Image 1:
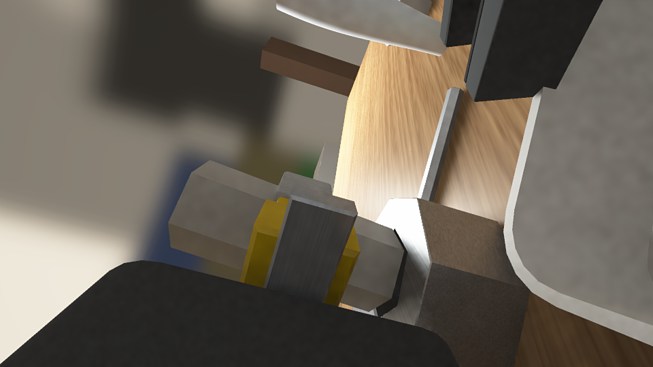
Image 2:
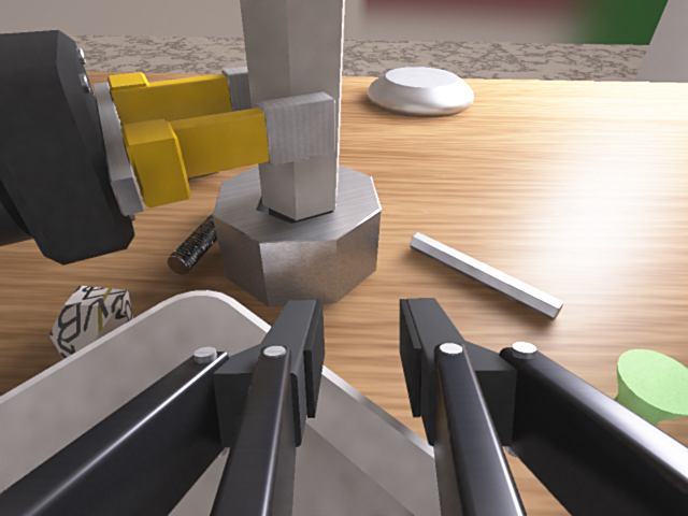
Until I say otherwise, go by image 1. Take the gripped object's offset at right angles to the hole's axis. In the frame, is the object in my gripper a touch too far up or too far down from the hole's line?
up
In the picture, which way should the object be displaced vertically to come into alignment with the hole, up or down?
Down
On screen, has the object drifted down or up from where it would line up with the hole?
Up
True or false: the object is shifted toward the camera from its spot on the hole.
False
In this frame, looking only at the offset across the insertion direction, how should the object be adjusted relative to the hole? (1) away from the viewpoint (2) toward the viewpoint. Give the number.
2
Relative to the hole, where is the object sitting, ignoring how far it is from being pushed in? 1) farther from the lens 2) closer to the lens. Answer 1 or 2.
1
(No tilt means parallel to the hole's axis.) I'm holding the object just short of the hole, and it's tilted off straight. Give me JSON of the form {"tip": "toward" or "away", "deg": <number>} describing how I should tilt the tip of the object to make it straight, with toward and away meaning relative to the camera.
{"tip": "toward", "deg": 3.5}
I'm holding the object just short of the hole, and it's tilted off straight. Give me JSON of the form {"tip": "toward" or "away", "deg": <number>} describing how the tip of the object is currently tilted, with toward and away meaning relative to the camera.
{"tip": "away", "deg": 3.5}
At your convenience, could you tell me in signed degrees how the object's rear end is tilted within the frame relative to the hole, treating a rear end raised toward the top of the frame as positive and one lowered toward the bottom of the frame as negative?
+4.1°
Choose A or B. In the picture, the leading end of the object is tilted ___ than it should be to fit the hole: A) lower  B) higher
A
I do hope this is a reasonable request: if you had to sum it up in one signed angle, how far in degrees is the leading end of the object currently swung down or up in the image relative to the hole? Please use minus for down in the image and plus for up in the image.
-4.1°
